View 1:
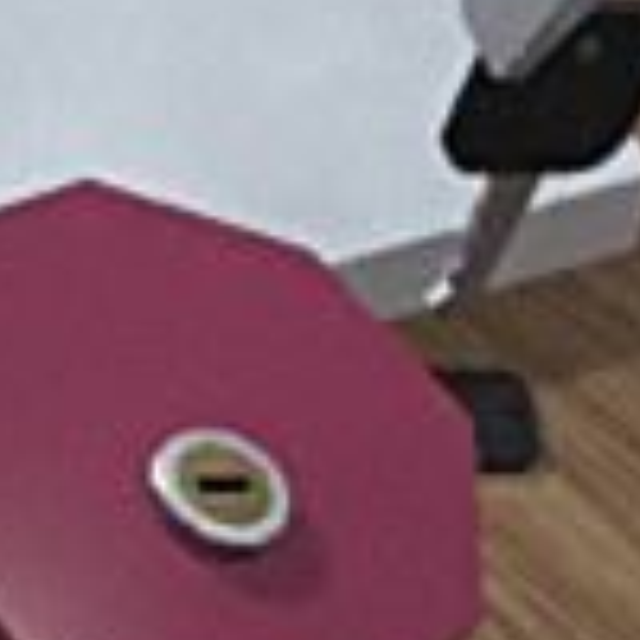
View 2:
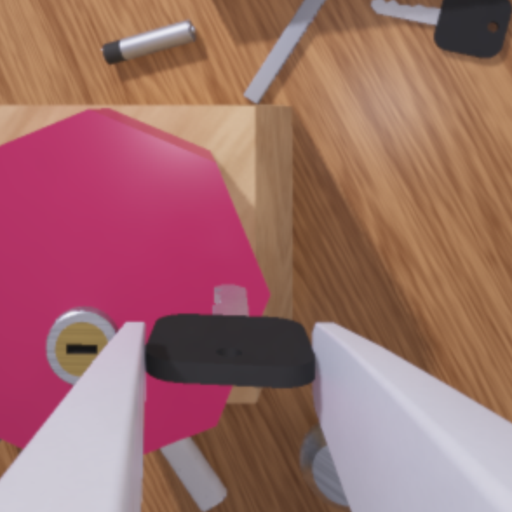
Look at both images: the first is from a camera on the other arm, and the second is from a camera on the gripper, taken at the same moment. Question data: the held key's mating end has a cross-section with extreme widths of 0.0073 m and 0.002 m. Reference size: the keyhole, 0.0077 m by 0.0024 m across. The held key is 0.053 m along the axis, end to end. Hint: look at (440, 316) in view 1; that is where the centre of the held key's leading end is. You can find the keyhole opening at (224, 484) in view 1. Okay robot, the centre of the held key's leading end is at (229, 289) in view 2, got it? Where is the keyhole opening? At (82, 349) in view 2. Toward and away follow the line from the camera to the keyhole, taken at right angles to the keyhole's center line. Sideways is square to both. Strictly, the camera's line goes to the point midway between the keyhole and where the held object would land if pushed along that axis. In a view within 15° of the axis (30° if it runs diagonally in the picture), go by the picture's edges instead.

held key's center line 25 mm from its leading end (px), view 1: (512, 178)
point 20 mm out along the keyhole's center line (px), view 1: (286, 383)
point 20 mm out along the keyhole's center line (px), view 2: (66, 384)
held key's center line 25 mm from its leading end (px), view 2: (228, 320)
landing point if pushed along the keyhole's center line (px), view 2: (226, 275)
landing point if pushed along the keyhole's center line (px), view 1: (403, 370)

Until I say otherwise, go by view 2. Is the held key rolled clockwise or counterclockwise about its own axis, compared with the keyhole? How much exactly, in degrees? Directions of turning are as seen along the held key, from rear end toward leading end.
0 degrees

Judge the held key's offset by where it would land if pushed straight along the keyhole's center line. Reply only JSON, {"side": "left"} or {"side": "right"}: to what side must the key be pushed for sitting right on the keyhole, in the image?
{"side": "left"}

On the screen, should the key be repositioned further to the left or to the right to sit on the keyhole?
It should be repositioned further to the left.

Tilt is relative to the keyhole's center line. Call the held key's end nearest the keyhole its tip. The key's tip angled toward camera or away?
away

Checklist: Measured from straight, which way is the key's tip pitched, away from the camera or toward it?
The tip is pitched 2° away from the camera.

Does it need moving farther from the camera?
Yes.

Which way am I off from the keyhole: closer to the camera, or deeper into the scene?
Closer to the camera.

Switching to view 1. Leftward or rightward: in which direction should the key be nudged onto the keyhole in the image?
Leftward
